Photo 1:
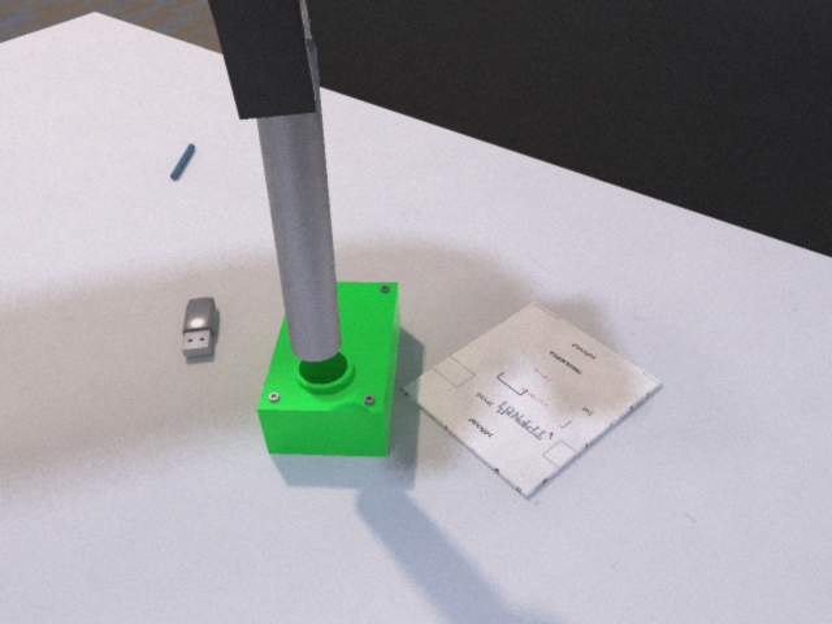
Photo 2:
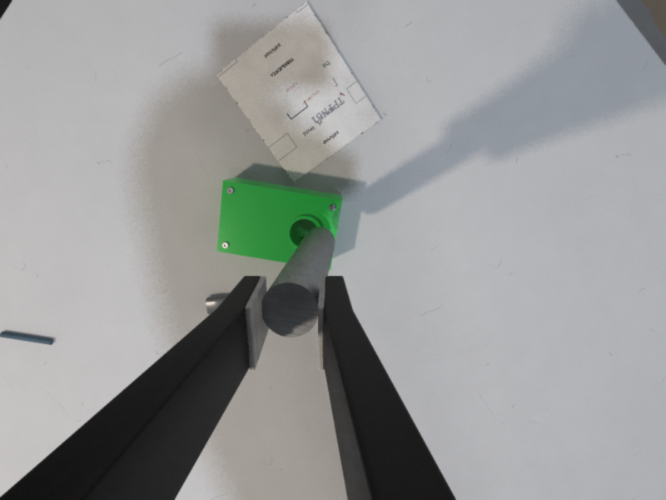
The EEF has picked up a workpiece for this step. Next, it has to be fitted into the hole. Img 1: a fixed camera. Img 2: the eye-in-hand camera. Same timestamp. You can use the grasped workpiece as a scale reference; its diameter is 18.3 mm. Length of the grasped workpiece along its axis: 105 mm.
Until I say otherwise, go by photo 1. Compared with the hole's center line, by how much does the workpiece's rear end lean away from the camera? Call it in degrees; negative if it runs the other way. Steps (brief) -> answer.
If it were straight, the workpiece would be seen about 47° from end-on
It's seen about 49° from end-on
Its rear end leans 49 - 47 = 2° farther from the camera, so its tip points closer to the camera
Answer: 2

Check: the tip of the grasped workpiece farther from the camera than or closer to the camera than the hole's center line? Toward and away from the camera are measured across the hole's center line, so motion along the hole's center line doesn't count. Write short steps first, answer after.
Photo 1: tip at (316, 344), hole at (323, 366)
Photo 2: tip at (319, 242), hole at (304, 233)
Let g be the gap along the axis, d the offset away from photo 1's camera, and s the offset to the right in photo 1
s ≈ -1.3 mm
In photo 1 it looks 8.3 mm out along the axis: 0.71 g + 0.71 d = 8.3
In photo 2 it looks 10.2 mm across the axis (right is positive): -0.85 d - 0.52 s = 10.2
Solving: g = 22.9 mm, d = -11.2 mm
Answer: Closer

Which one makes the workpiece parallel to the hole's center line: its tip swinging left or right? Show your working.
Tip at (316, 344)
50 mm back along its center line: (302, 224)
If it were straight, that would be at (296, 228)
The difference has a component of 6.0 px right
At about 3.24 px/mm, that's 6.0 / 3.24 = 1.9 mm
Its rear end leans asin(1.9 / 50) = 2° that way, so its tip points left
Answer: Right
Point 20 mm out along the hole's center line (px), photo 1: (317, 328)
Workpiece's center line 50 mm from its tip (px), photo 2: (309, 264)
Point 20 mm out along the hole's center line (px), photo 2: (301, 240)
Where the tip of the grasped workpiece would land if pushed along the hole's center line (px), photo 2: (321, 233)
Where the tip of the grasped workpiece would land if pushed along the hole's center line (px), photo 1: (323, 387)

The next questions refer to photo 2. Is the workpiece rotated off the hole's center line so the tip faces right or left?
Right

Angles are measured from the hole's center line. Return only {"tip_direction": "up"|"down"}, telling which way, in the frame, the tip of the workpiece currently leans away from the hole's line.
{"tip_direction": "down"}

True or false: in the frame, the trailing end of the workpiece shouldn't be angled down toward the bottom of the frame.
False
